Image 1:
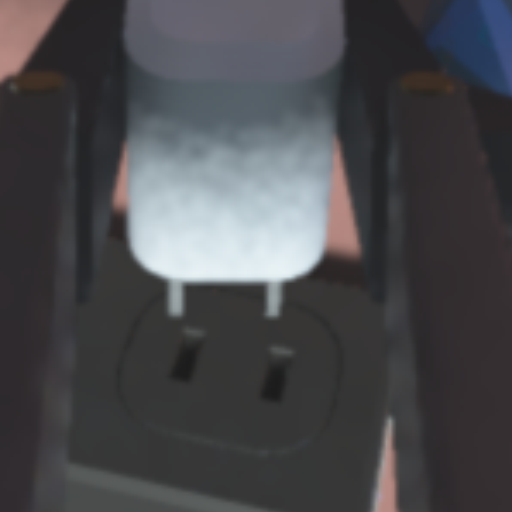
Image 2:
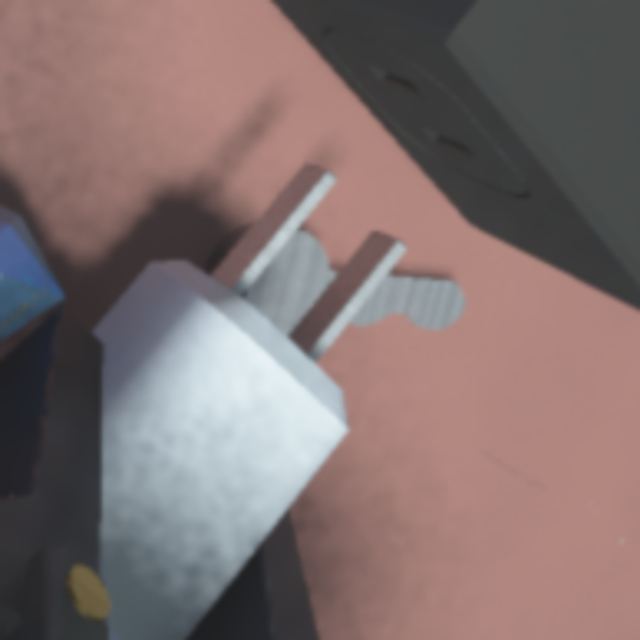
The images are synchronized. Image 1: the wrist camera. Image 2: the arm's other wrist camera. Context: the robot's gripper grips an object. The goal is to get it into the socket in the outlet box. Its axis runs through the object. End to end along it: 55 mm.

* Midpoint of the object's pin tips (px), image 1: [224, 296]
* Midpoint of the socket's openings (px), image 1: [230, 364]
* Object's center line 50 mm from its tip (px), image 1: [234, 10]
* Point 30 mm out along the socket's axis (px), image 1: [231, 214]
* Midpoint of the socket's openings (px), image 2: [422, 113]
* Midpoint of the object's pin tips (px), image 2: [356, 203]
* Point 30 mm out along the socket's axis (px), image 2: [268, 307]
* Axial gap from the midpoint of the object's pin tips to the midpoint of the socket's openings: 14 mm
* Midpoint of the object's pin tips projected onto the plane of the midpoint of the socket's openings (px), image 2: [425, 117]
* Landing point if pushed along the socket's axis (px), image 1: [224, 361]
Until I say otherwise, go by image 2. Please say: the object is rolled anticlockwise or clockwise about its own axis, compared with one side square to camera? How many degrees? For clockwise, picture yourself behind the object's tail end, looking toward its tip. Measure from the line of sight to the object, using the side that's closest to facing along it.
Clockwise, 28°
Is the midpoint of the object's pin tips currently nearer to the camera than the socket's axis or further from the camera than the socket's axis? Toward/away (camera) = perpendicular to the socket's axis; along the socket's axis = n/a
Further
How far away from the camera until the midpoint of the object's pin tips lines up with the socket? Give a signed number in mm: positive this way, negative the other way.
-1
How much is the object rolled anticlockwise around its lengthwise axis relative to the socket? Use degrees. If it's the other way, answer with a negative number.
14
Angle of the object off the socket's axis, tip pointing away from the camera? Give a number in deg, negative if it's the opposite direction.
1
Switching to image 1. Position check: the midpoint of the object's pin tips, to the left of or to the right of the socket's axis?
Left
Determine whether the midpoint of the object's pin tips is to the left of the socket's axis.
Yes
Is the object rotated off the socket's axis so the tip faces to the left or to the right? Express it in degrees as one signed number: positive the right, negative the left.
-1
